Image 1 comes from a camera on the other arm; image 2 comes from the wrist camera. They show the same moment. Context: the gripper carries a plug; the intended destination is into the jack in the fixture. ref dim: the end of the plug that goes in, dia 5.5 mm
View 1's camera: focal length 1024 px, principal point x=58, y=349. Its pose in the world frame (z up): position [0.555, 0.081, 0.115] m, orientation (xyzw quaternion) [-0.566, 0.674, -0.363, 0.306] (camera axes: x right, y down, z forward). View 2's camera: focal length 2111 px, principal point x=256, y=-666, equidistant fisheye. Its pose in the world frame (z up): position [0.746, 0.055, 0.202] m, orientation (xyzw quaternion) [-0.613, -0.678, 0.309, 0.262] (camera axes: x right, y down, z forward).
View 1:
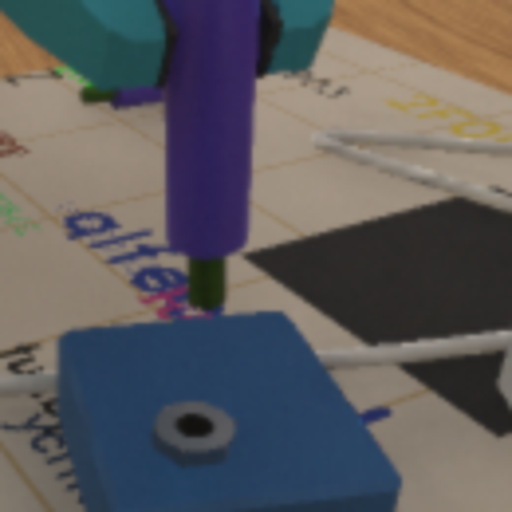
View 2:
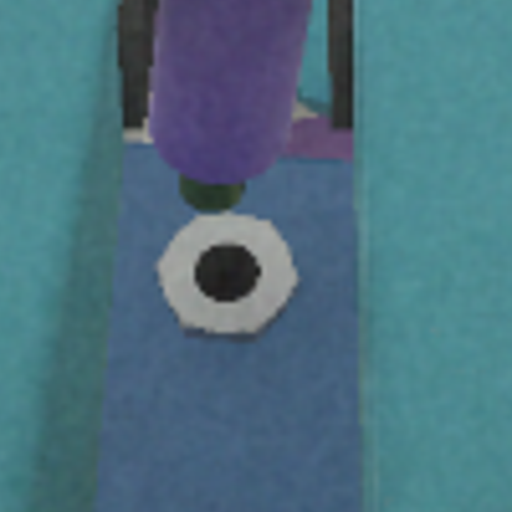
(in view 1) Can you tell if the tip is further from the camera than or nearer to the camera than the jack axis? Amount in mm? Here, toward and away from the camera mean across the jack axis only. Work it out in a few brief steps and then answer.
View 1: tip at x=206, y=302, jack at x=194, y=426
View 2: tip at x=211, y=188, jack at x=227, y=272
Let g be the gap along the axis, d the offset away from view 1's camera, and s the offset to the right in view 1
s ≈ 0.1 mm
In view 1 it looks 17.3 mm out along the axis: 0.8 g + 0.61 d = 17.3
In view 2 it looks 7.1 mm out along the axis: 0.38 g - 0.79 d + 0.48 s = 7.1
Solving: g = 20.8 mm, d = 1.1 mm
=> 1.1 mm further
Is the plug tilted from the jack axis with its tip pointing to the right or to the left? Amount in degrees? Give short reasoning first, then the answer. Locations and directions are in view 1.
Tip at x=206, y=302
30 mm back along its center line: x=209, y=104
If it were straight, that would be at x=224, y=95
The difference has a component of 14.5 px to the left
At about 8.18 px/mm, that's 14.5 / 8.18 = 1.8 mm
Its tail end leans asin(1.8 / 30) = 3° that way, so its tip points to the right
=> 3° right
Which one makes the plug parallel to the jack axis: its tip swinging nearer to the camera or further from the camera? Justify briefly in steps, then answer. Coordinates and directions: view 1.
If it were straight, the plug would be seen about 60° from end-on
It's seen about 54° from end-on
Its tail end leans 60 - 54 = 6° nearer to the camera, so its tip points further from the camera
=> nearer
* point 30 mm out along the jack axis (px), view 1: x=210, y=249
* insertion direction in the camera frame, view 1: [0.00, 0.84, 0.55]
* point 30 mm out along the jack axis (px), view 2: x=213, y=130
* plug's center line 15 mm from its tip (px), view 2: x=222, y=97
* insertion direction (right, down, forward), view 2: [0.02, 0.74, 0.67]
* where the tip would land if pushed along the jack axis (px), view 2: x=220, y=282
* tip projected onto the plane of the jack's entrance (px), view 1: x=195, y=421
